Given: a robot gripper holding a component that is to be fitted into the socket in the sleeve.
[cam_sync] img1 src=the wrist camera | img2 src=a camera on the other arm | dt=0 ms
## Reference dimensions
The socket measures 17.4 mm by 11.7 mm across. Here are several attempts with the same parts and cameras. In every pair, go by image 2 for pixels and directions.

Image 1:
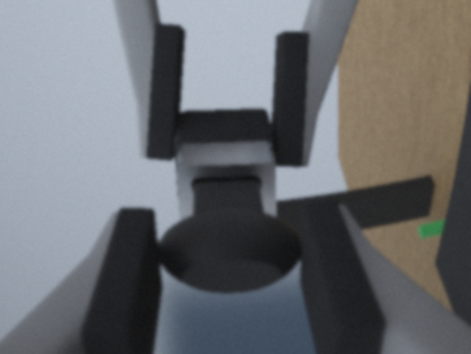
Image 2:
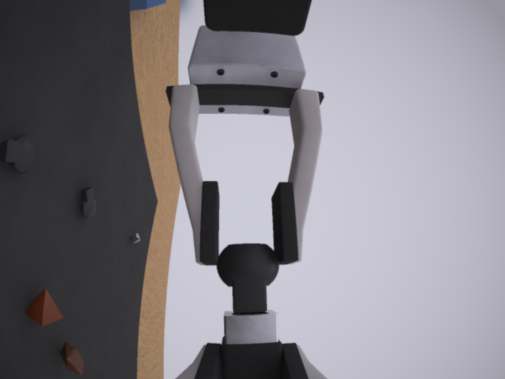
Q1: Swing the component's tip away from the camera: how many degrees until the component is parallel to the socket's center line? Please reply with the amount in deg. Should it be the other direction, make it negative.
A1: 0

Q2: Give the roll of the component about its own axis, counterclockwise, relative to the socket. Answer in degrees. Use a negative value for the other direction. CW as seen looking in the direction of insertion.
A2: 0

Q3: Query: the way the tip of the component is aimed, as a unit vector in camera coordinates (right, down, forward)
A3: [0.03, 0.96, -0.28]

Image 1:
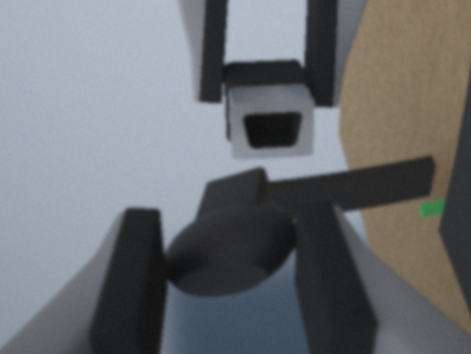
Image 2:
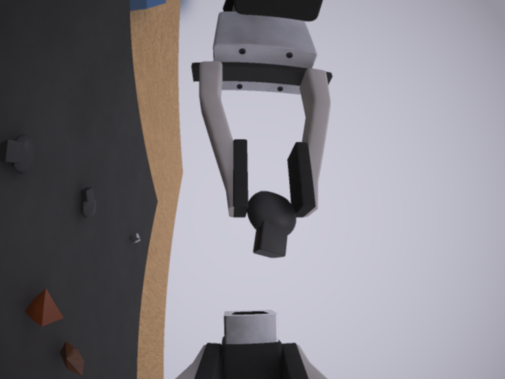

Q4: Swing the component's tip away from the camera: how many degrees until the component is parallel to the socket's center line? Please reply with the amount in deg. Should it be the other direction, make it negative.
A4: 7

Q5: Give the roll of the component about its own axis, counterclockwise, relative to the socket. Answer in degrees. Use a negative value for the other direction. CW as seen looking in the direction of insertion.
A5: 24

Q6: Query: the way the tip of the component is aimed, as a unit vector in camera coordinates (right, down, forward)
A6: [-0.14, 0.91, -0.38]

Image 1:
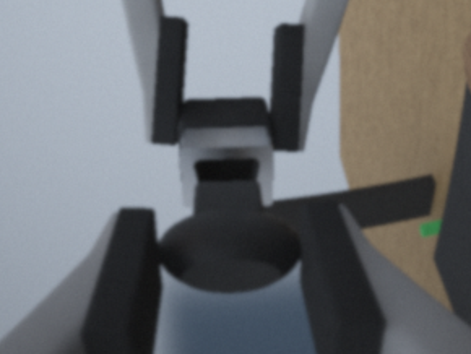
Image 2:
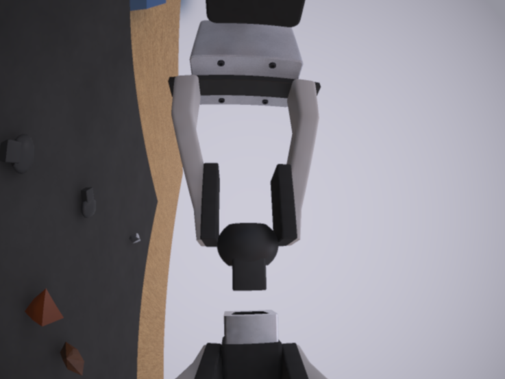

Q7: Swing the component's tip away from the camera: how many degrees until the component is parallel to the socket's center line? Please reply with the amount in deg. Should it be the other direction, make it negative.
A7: 0

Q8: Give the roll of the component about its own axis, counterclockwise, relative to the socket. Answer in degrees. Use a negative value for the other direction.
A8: 0

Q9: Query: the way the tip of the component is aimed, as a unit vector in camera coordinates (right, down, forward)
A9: [0.03, 0.96, -0.28]

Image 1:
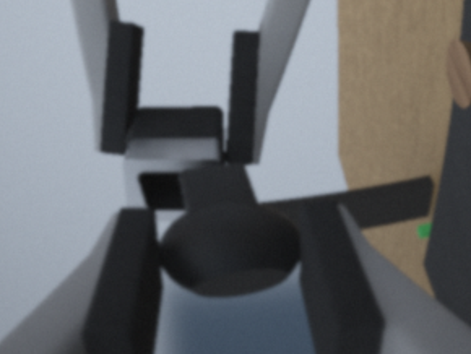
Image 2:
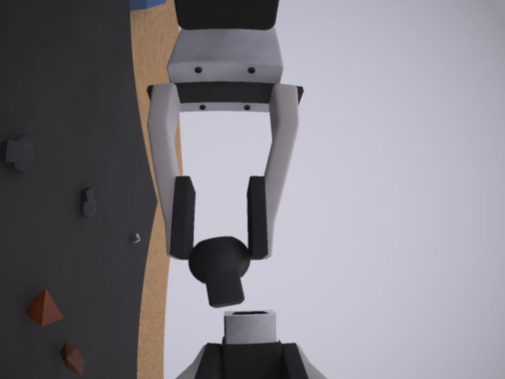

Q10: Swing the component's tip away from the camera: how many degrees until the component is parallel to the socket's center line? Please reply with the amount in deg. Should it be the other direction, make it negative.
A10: 14

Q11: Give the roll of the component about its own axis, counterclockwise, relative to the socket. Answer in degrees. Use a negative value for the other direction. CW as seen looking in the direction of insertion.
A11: 0

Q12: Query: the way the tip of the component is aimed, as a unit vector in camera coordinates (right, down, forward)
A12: [0.22, 0.85, -0.49]
